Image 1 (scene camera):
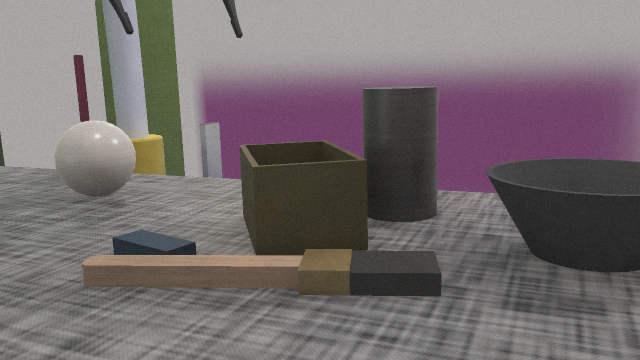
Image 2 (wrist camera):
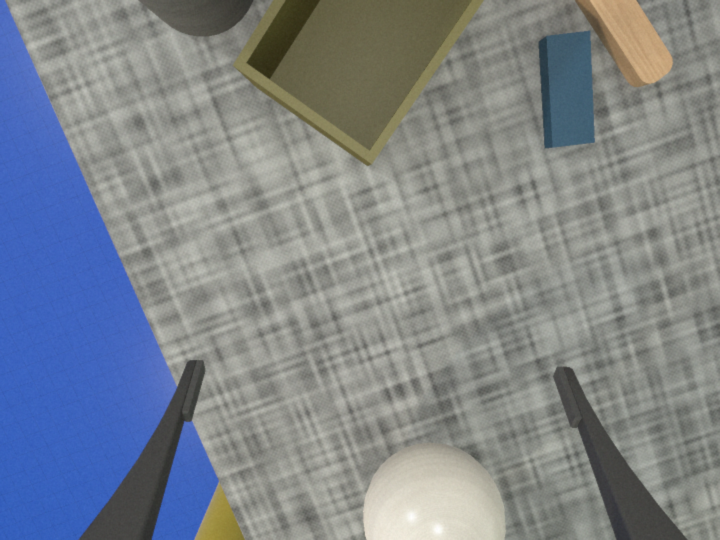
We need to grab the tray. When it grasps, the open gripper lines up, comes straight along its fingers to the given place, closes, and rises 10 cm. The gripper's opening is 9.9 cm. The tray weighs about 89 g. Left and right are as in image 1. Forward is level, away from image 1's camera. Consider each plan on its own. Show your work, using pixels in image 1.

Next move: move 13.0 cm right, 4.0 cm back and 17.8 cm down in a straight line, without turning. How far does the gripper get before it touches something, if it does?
Path of the gripper's tip: (189, 35) to (354, 253)
Height above the table: 14.4 cm to -3.3 cm
After 13.9 cm, a finger hits the tray at (243, 177).
Answer: About 13.9 cm

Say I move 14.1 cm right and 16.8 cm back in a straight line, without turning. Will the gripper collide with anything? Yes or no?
Path of the gripper's tip: (189, 35) to (385, 4)
Height above the table: 14.4 cm to 14.4 cm
Nothing is in the way.
Answer: No

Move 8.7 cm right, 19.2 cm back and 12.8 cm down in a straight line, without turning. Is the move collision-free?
Path of the gripper's tip: (189, 35) to (287, 255)
Height above the table: 14.4 cm to 1.7 cm
After 21.8 cm, a finger hits the tray at (334, 200).
Answer: No
